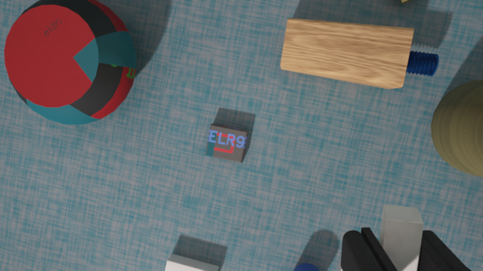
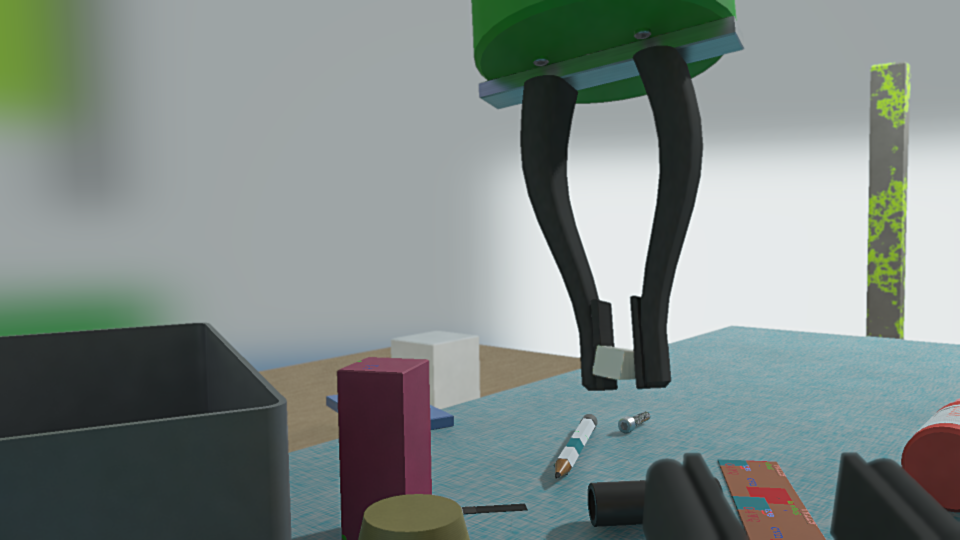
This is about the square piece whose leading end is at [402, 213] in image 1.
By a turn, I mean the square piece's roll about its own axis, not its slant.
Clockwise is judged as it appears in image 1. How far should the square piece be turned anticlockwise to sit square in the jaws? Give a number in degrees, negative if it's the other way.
15
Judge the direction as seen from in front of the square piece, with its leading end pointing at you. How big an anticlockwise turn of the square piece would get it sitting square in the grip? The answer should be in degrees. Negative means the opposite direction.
15
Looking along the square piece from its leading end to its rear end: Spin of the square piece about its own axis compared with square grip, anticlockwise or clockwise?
clockwise
